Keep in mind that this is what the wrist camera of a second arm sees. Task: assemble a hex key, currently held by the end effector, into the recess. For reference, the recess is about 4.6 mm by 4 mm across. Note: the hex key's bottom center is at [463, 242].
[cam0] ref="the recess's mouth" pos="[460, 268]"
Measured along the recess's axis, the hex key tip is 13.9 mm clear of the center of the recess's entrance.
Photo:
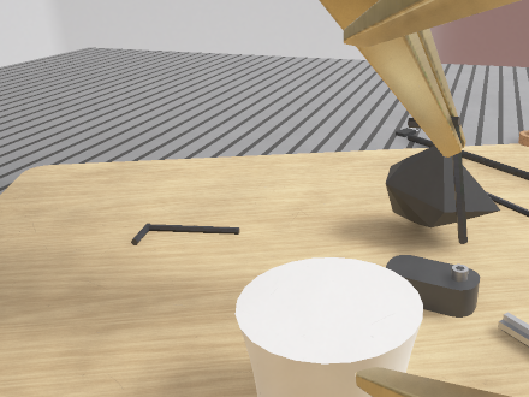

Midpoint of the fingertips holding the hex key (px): [456, 151]
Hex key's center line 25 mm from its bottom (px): [459, 193]
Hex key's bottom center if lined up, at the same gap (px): [463, 242]
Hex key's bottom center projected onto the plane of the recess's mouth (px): [460, 268]
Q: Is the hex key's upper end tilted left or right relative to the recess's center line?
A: Left
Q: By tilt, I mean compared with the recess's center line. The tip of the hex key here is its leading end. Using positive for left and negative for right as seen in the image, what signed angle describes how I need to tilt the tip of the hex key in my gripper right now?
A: 9°
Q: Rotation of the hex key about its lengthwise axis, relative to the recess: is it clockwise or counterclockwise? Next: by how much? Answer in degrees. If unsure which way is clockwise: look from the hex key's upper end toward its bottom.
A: Can't tell exactly from this view: somewhere between 30 deg clockwise and 29 deg counterclockwise. A closer look or another angle would help.
